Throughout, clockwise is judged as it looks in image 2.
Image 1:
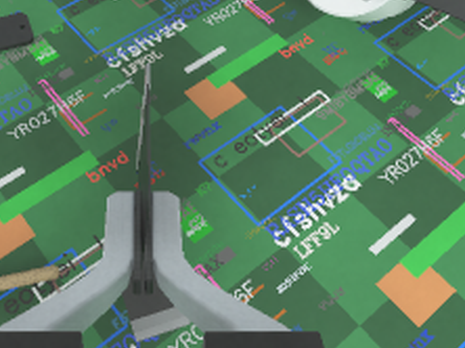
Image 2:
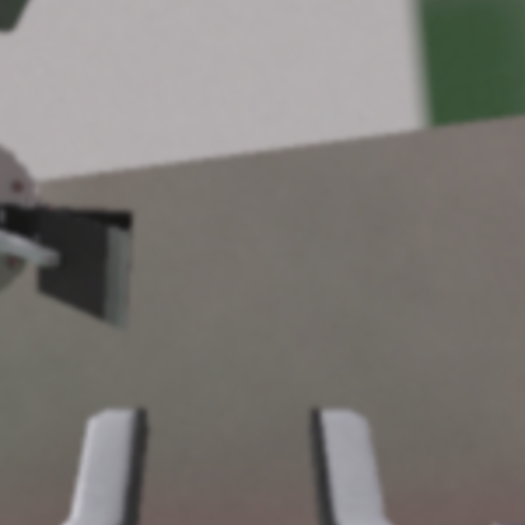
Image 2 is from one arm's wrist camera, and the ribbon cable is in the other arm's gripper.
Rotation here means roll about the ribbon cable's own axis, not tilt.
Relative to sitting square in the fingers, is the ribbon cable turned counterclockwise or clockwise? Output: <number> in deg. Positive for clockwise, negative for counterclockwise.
-5
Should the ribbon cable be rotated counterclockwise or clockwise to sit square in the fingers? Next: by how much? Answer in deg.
clockwise, 5°
